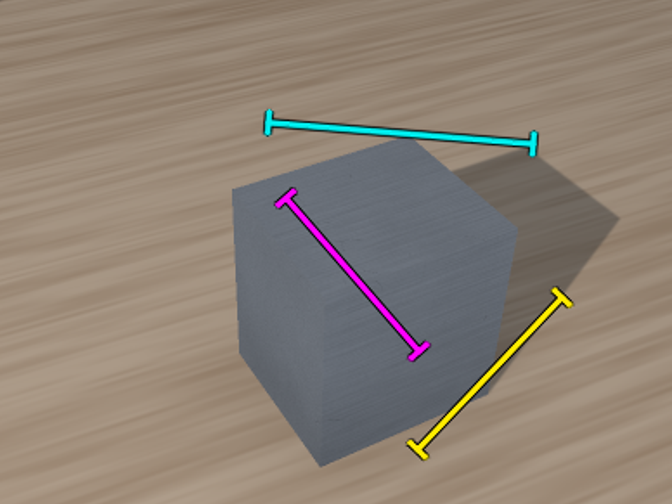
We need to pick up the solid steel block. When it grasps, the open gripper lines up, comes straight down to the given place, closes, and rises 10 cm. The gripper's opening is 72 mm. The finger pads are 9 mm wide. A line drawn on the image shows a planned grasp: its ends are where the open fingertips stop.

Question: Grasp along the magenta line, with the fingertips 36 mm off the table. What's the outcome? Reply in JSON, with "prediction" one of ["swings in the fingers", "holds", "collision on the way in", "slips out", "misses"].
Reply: {"prediction": "holds"}
